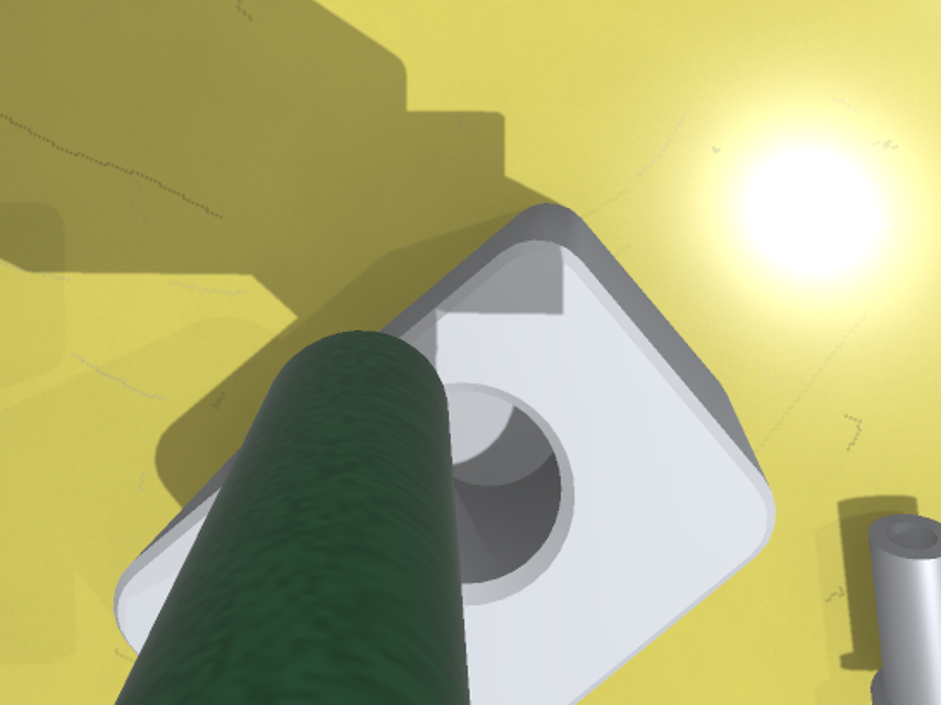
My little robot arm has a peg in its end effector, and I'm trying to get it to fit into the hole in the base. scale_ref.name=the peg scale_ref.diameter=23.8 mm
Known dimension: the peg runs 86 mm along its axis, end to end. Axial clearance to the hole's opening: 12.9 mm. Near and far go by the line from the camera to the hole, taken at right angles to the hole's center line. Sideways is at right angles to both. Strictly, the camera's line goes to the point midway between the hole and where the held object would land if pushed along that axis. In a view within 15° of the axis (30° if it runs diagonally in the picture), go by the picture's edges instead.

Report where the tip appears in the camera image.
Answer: (356, 421)
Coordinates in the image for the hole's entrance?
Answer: (462, 494)
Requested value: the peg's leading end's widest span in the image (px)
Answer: 192 px
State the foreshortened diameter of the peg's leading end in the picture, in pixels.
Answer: 177 px
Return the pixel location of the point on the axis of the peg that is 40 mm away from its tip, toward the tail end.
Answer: (316, 627)
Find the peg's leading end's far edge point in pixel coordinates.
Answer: (318, 507)
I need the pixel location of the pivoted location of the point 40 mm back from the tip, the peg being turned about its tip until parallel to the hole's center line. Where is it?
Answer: (218, 627)
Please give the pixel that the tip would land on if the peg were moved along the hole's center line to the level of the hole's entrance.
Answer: (381, 384)
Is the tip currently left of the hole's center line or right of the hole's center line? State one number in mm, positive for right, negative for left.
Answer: -17.4
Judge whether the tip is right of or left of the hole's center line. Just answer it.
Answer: Left
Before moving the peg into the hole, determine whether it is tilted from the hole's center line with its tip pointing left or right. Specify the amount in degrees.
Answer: Left, 10°
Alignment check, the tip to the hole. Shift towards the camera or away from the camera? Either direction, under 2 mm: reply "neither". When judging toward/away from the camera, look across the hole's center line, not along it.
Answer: Away
